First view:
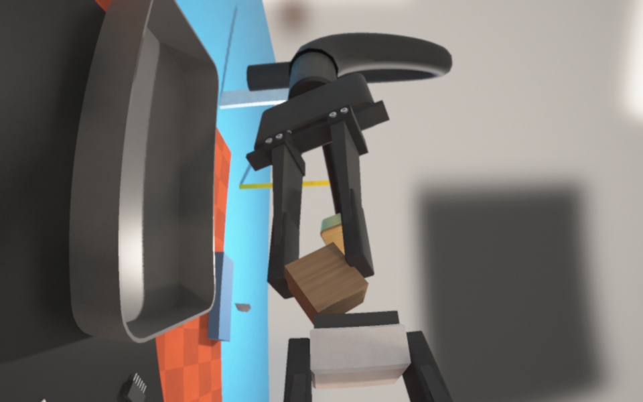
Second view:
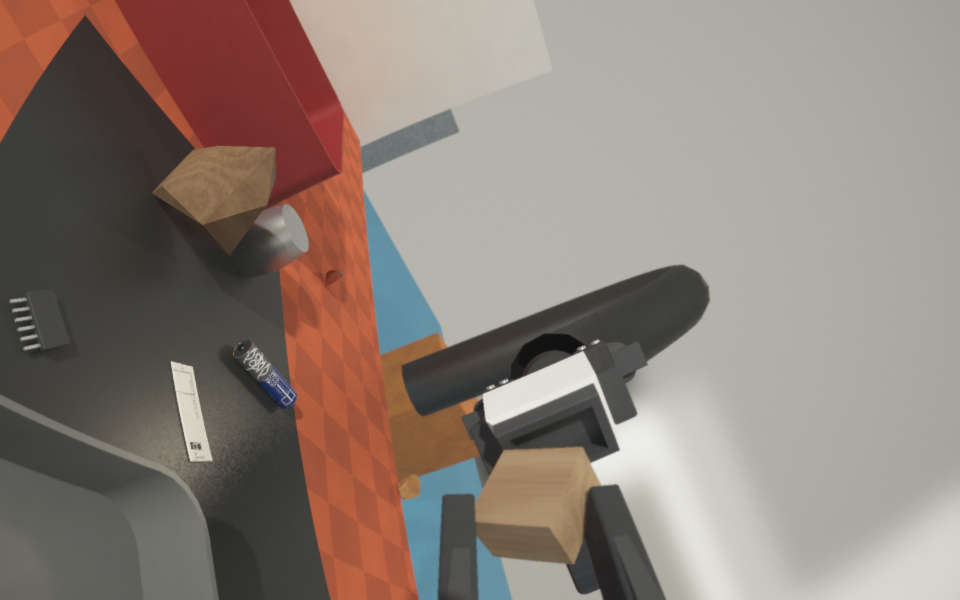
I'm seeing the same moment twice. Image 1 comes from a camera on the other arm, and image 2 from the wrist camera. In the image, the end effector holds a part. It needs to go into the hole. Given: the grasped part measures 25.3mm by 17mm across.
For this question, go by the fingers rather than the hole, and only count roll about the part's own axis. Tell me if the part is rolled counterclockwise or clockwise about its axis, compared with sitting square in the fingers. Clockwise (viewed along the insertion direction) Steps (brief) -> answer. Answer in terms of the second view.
Across its leading end, its midline runs from (516, 469) to (592, 467)
Square in the fingers, that would run from (511, 455) to (594, 481)
So it's rolled about 29° counterclockwise
Final answer: Counterclockwise

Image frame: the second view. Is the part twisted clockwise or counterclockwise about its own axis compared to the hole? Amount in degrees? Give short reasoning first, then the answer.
Across its leading end, its midline runs from (516, 469) to (592, 467)
Matched to the hole, that would run from (515, 467) to (593, 468)
So it's rolled about 3° counterclockwise
Final answer: Counterclockwise, 3 degrees

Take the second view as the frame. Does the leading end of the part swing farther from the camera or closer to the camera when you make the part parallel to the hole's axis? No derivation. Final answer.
Farther

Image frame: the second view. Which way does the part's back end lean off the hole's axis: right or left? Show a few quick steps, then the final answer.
Leading end at (552, 468)
20 mm back along its center line: (527, 524)
If it were straight, that would be at (566, 517)
The difference has a component of 39.8 px left
At about 3.87 px/mm, that's 39.8 / 3.87 = 10.3 mm
Its back end leans asin(10.3 / 20) = 31° that way, so its leading end points right
Final answer: Left

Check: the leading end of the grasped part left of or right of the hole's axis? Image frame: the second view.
Left

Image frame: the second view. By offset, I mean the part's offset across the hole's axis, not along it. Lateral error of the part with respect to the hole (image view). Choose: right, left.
Left
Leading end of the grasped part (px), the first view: (342, 307)
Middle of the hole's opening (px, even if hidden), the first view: (353, 324)
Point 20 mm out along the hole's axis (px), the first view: (349, 284)
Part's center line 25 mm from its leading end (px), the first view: (310, 266)
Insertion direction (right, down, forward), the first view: [0.03, 0.71, -0.70]
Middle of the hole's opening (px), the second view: (560, 445)
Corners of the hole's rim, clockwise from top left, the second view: (509, 440), (591, 406), (608, 448), (530, 480)
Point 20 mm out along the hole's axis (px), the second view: (574, 489)
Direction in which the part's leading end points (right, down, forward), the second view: [0.42, -0.53, 0.74]
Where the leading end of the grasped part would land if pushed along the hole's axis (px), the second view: (547, 450)
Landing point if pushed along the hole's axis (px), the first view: (343, 325)
